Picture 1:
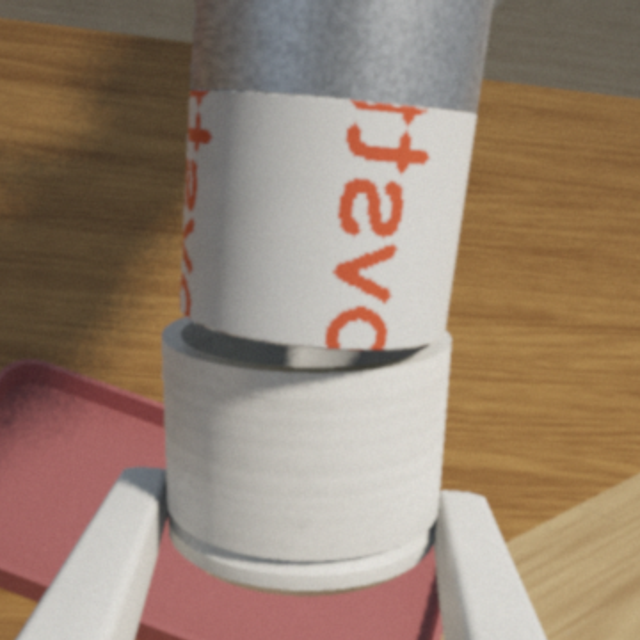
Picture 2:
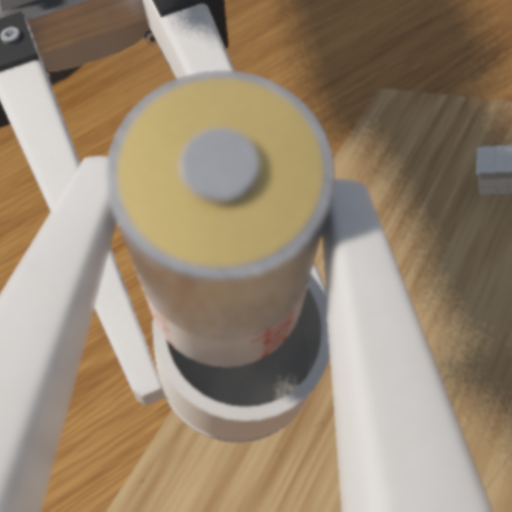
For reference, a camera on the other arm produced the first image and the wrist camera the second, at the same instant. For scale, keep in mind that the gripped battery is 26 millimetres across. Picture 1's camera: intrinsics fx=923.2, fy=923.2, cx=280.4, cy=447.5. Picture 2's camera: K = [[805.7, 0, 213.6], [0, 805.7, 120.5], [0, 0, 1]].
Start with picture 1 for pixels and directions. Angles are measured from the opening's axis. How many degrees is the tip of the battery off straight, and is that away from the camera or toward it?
2°, toward the camera
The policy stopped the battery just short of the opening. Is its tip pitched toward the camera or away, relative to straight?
Its tip is pitched toward the camera.
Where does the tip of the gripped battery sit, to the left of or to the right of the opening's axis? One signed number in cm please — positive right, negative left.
0.1
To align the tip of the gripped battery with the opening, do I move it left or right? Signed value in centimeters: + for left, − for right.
0.1
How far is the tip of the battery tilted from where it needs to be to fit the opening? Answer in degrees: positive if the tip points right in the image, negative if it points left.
-4°
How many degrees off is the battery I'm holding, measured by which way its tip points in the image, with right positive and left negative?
-4°
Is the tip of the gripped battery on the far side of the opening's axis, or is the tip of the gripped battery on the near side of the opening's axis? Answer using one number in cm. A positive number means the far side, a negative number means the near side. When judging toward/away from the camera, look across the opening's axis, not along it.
-0.6
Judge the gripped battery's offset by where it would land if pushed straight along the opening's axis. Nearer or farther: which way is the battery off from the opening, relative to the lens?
Nearer
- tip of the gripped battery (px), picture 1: [311, 320]
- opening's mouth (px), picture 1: [305, 332]
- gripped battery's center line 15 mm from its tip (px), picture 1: [327, 161]
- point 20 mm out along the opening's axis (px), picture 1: [310, 133]
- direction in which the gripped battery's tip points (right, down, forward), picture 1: [-0.09, 0.94, 0.33]
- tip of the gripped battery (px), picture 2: [225, 288]
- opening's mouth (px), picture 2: [243, 325]
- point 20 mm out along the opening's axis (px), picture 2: [251, 286]
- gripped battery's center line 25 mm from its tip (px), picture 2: [223, 239]
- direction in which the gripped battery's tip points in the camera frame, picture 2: [0.03, 0.46, 0.89]
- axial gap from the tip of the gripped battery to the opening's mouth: 0.3 cm
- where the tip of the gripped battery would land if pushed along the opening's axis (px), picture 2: [225, 293]
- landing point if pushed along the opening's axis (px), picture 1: [311, 348]
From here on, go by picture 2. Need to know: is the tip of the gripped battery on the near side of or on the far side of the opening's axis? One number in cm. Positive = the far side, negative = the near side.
0.5
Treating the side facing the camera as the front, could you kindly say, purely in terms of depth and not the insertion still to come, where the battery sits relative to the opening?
Behind it
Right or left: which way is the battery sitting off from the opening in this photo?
left
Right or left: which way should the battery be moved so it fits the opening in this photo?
right
